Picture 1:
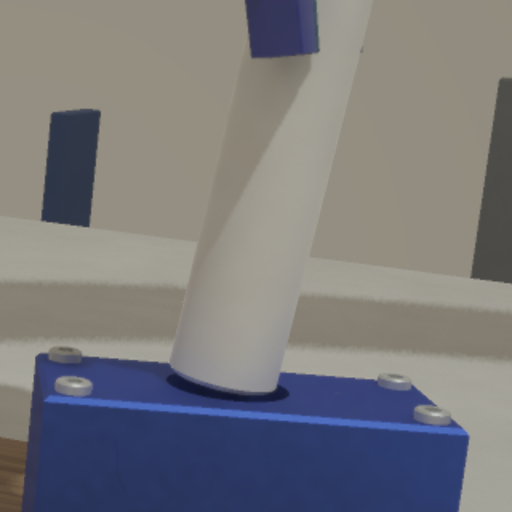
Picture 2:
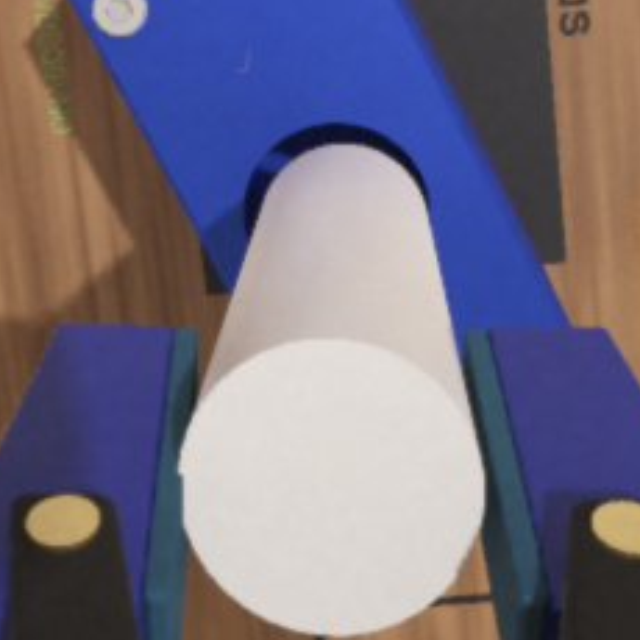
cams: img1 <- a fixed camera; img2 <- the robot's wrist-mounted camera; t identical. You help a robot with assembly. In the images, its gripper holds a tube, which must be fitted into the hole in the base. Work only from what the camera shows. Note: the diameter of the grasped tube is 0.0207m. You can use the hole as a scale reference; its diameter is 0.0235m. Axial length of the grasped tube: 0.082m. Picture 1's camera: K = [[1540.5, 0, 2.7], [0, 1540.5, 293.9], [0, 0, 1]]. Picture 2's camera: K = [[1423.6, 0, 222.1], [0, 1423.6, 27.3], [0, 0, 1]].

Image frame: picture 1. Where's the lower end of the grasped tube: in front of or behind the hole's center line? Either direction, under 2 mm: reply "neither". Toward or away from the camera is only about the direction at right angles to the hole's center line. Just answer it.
neither
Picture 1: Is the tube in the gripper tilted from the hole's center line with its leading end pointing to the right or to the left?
Left
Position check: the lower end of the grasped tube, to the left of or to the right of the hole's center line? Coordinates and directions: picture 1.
Left
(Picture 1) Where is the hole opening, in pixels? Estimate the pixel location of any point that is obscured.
(227, 386)
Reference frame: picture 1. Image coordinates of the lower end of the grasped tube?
(221, 379)
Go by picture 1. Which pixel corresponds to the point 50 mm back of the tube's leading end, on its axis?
(283, 122)
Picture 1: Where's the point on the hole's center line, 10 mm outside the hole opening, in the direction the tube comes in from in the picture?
(233, 335)
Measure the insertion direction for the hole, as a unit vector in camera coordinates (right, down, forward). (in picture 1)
[-0.09, 0.98, 0.18]
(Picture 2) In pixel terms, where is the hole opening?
(336, 213)
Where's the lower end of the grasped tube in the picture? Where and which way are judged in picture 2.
(343, 225)
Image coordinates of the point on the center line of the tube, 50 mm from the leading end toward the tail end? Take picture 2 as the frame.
(337, 346)
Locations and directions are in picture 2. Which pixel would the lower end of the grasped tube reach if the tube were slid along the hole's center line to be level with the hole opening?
(343, 221)
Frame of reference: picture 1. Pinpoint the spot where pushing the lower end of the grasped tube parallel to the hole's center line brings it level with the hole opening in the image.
(220, 385)
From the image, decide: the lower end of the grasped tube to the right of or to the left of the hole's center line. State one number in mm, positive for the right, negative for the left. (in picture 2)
0.8
